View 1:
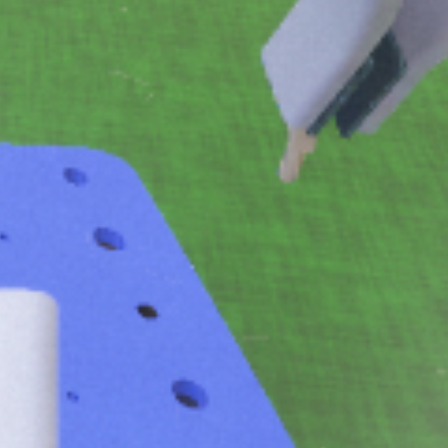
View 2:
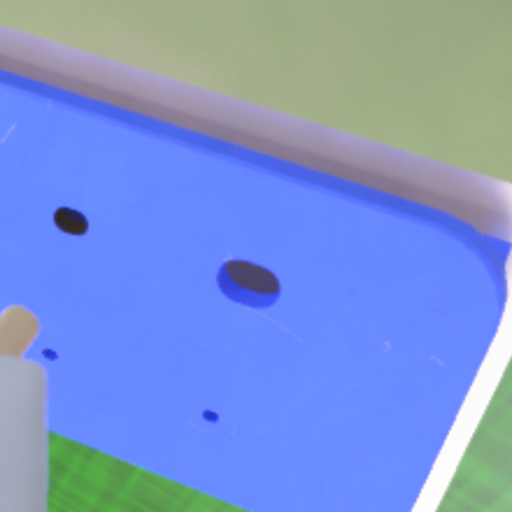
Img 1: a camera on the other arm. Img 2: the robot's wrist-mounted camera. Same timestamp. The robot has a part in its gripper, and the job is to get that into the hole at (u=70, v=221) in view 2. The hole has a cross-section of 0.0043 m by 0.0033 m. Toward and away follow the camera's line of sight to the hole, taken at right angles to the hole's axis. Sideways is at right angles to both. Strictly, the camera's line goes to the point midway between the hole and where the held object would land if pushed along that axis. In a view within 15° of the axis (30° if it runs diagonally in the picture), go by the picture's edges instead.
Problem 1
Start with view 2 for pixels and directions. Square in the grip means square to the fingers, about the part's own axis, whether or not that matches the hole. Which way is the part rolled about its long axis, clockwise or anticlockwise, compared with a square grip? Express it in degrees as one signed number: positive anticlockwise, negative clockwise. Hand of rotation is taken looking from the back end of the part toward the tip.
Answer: -24.9
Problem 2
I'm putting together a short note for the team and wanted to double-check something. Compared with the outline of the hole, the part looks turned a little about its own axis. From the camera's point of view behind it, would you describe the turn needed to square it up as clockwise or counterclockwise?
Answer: Counterclockwise
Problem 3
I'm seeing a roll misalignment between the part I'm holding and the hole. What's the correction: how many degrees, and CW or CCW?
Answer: 20.8° CCW
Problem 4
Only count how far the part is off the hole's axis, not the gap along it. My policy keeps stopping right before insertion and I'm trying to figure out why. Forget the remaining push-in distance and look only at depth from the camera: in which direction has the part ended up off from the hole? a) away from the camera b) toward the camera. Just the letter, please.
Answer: b
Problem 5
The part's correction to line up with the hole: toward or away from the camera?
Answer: Away
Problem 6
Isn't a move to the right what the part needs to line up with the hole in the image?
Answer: No
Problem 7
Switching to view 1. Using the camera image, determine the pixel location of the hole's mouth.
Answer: [147, 311]
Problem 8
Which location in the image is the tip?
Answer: [286, 177]
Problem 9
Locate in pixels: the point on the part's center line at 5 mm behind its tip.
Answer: [295, 150]
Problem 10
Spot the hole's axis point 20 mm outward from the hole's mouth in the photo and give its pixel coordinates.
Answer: [176, 213]
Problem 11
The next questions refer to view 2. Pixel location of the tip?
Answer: [24, 318]
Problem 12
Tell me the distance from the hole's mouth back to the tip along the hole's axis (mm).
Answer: 33 mm
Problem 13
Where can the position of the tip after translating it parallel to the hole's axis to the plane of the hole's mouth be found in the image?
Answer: [158, 152]
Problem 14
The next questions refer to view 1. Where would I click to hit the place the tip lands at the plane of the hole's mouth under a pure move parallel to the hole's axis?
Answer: [227, 342]
